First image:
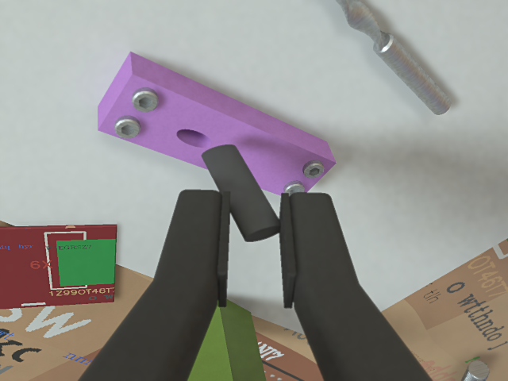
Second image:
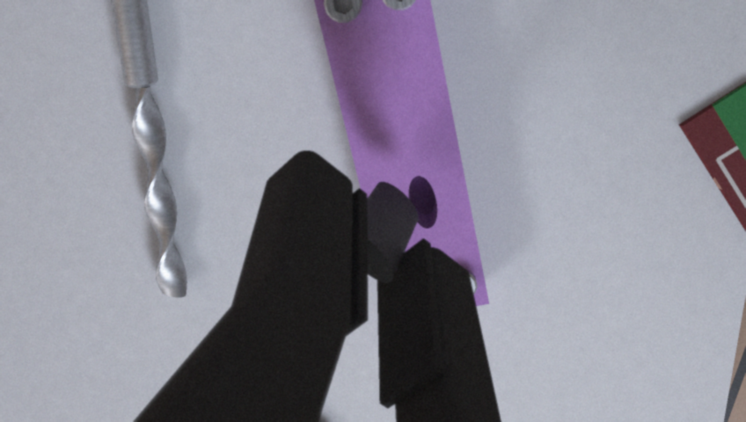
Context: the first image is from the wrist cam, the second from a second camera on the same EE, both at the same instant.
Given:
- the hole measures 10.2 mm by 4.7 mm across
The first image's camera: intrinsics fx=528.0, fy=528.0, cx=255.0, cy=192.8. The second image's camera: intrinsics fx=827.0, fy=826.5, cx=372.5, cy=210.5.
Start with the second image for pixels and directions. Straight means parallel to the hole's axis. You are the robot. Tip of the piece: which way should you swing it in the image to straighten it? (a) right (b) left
b

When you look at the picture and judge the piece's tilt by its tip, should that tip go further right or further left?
The tip should go further left.

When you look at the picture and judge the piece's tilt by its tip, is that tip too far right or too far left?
The tip is too far right.

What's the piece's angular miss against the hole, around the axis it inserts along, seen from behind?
33 degrees counterclockwise

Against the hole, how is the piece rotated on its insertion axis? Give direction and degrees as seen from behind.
Anticlockwise 33°

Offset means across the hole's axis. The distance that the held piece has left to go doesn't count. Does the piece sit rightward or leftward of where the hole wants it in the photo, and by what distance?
Leftward, 4.4 mm

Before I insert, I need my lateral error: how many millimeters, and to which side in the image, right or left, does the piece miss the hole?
4.4 mm, left

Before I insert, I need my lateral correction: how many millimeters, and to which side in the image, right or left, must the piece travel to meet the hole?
4.4 mm, right

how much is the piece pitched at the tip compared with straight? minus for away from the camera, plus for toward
-7°

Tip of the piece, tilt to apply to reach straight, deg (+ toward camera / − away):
7°

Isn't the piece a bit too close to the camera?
Yes

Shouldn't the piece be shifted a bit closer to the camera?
No

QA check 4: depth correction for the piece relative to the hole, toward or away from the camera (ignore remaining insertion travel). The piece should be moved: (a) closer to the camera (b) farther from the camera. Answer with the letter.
b
